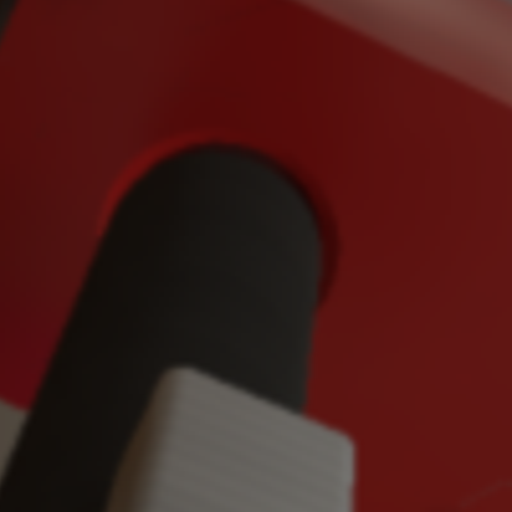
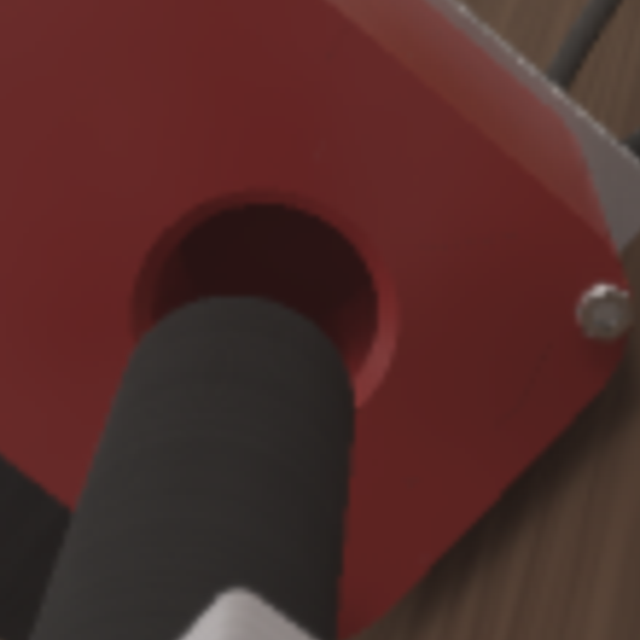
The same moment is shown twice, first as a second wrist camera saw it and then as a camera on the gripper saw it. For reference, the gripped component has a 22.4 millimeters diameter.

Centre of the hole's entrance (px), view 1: (219, 245)
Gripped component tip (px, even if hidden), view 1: (212, 252)
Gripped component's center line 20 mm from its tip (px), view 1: (195, 320)
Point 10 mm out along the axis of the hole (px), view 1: (210, 278)
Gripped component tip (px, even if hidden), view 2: (238, 403)
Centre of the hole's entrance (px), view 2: (264, 318)
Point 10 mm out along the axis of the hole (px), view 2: (258, 351)
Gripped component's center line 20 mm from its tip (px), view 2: (219, 488)
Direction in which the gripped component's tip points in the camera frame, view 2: [0.00, -0.42, 0.91]
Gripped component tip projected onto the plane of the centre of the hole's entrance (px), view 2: (246, 356)
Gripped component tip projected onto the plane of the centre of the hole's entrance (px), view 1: (224, 209)
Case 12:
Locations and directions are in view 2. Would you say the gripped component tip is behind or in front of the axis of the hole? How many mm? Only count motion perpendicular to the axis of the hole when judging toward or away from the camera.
Behind, 4.2 mm
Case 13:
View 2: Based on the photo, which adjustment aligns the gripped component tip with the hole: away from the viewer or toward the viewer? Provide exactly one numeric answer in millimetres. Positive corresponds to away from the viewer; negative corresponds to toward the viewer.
-4.2
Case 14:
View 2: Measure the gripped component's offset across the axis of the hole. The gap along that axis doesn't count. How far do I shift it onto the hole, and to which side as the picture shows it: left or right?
1.1 mm to the right
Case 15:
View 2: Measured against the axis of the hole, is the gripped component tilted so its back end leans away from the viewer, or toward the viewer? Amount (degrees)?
Away, 1.6 deg
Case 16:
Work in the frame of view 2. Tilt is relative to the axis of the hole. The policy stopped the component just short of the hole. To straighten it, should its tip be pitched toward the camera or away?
Its tip should be pitched away from the camera.
